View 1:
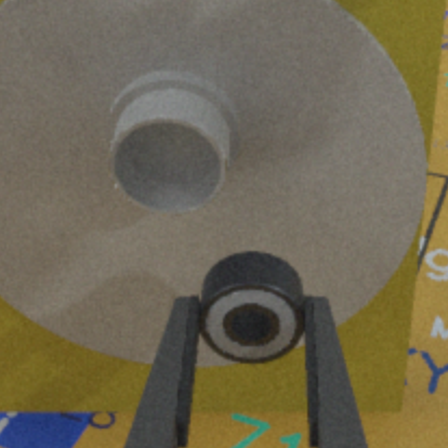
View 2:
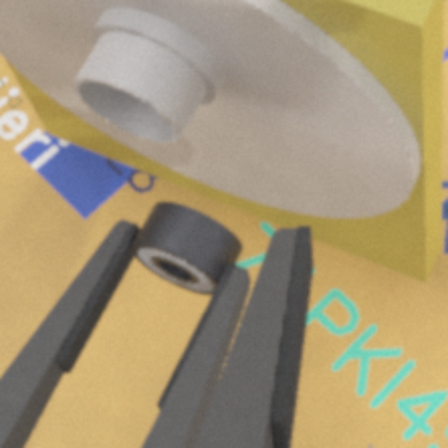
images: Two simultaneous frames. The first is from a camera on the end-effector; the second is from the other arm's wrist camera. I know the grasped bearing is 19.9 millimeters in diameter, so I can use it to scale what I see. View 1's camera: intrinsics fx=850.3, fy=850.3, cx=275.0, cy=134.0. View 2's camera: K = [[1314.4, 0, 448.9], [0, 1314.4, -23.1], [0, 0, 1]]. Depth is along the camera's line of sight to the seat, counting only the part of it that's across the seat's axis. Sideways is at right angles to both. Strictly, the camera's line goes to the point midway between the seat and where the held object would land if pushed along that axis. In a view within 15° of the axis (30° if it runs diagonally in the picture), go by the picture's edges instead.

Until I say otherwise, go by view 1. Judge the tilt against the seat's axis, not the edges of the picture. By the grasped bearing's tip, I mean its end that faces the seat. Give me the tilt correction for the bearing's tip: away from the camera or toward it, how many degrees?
Toward the camera, 2.0°

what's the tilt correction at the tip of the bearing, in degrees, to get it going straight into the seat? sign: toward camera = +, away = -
+2.0°

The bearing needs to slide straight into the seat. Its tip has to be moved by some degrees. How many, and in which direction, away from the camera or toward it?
2.0 degrees, toward the camera.

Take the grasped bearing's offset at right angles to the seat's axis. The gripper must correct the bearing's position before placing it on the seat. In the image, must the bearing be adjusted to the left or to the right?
To the left

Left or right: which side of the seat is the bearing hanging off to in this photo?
right

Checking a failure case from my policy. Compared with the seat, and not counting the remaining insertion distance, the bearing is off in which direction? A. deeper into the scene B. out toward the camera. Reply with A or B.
A
